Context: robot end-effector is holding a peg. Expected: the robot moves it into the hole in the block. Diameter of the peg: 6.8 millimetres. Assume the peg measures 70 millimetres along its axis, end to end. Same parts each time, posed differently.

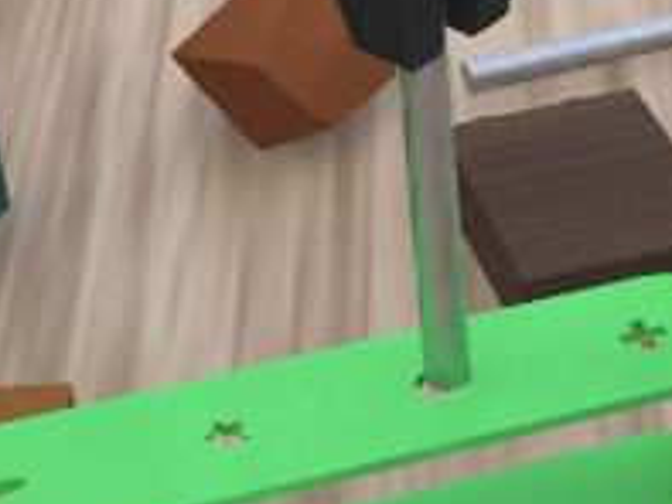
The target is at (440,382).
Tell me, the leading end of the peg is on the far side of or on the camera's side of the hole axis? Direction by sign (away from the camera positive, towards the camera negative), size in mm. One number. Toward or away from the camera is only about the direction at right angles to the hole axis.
1.2
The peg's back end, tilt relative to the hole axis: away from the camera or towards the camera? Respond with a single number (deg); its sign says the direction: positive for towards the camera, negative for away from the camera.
0
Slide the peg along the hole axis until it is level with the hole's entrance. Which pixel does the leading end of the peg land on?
(447,377)
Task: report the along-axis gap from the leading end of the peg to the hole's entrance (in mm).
0.2 mm

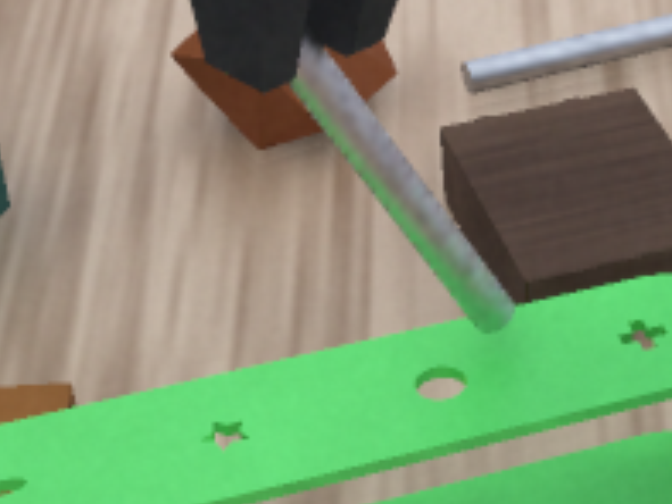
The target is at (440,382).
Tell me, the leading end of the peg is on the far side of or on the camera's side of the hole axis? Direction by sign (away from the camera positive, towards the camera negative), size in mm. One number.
9.4
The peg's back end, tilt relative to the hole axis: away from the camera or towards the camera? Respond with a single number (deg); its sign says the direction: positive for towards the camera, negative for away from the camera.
9
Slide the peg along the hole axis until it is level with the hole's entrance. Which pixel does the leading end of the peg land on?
(496,338)
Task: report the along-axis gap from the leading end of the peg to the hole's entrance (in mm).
4.6 mm

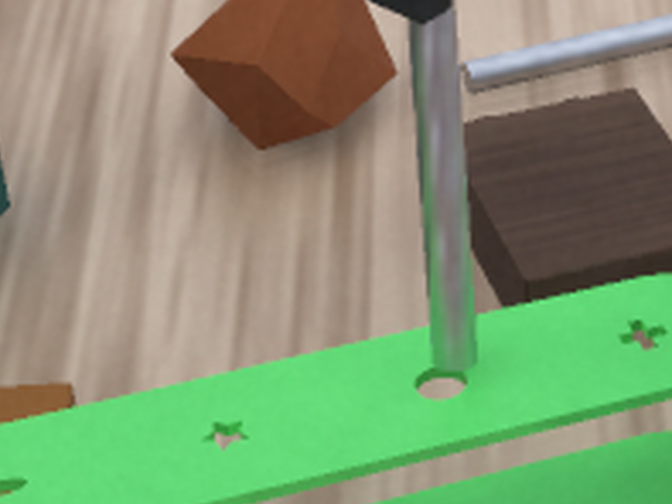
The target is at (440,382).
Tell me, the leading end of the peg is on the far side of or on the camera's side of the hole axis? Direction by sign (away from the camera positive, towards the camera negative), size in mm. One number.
2.8
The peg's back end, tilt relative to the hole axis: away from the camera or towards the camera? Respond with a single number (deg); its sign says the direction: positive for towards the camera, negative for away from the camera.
-7
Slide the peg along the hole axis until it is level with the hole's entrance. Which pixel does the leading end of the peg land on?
(455,369)
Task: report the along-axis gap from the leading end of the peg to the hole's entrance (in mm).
1.9 mm

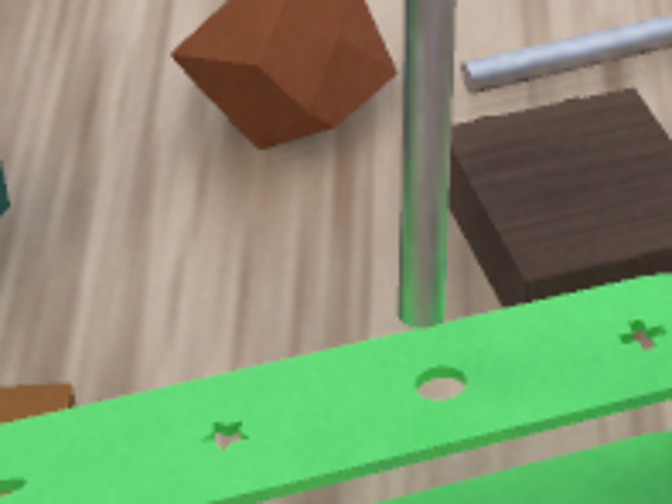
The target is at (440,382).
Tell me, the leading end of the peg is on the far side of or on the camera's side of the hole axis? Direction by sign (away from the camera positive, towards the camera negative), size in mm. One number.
1.6
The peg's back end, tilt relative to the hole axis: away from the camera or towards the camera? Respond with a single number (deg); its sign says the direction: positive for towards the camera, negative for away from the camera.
0
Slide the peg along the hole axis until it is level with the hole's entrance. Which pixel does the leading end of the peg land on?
(426,377)
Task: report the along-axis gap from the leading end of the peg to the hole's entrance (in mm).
12.0 mm
